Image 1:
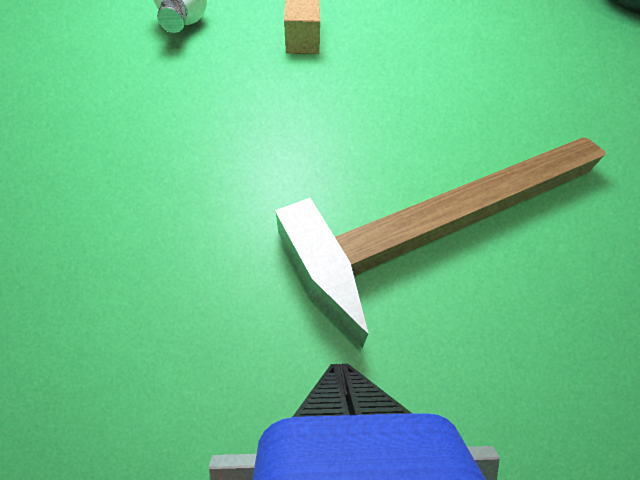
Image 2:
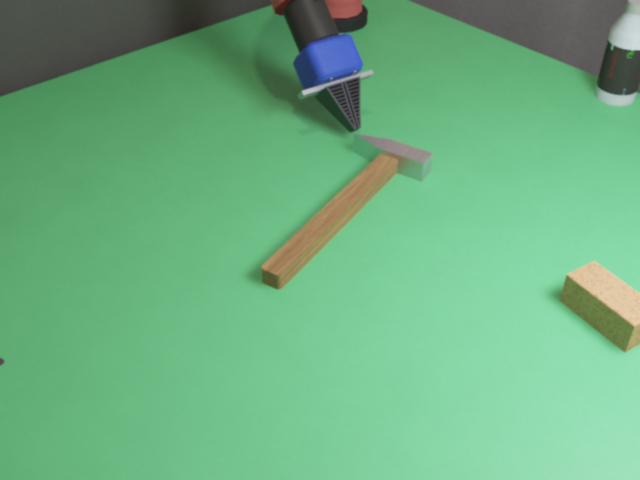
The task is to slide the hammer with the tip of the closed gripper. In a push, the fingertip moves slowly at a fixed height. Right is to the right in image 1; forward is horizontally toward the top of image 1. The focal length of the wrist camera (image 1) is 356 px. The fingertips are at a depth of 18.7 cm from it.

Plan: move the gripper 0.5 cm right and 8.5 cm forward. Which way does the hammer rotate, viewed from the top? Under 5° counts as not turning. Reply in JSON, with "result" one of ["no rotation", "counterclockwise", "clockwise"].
{"result": "counterclockwise"}

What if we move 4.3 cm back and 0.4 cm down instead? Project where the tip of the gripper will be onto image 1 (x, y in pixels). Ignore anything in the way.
(340, 472)
